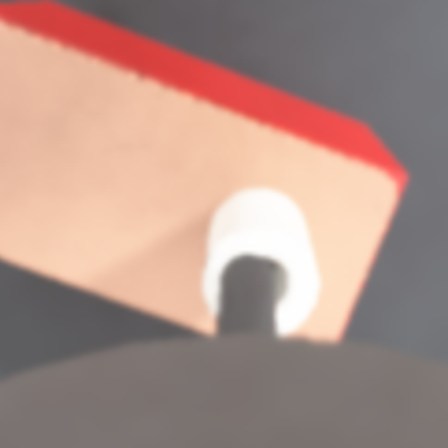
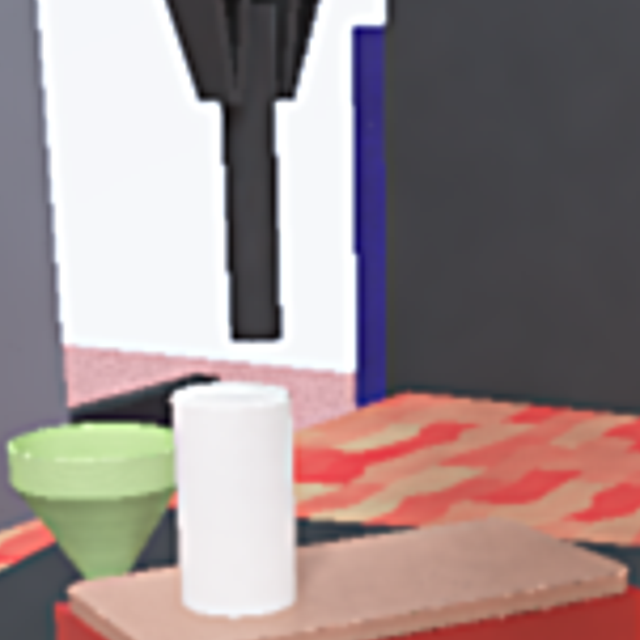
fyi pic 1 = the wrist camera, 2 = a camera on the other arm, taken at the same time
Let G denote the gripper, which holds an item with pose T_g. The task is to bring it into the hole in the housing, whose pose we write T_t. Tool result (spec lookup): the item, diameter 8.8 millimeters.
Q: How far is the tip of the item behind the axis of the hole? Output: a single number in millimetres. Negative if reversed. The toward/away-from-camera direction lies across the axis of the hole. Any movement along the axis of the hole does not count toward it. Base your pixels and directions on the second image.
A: -1.0
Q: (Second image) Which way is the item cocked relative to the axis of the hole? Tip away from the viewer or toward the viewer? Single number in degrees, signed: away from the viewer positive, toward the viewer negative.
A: 0
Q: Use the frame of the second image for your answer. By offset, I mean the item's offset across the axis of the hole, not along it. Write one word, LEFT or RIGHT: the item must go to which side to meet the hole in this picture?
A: LEFT
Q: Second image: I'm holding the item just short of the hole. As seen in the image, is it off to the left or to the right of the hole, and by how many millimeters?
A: To the right, 4.2 mm
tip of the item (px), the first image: (246, 278)
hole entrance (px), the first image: (259, 285)
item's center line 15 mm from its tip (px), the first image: (246, 308)
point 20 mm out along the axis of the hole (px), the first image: (261, 324)
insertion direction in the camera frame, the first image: [-0.04, -0.18, 0.98]
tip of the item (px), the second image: (256, 339)
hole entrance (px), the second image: (231, 394)
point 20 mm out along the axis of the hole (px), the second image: (226, 267)
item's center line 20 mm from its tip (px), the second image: (251, 209)
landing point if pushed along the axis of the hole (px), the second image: (258, 394)
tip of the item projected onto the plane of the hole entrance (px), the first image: (246, 263)
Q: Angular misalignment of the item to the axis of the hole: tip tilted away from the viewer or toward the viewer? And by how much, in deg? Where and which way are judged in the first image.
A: 0°
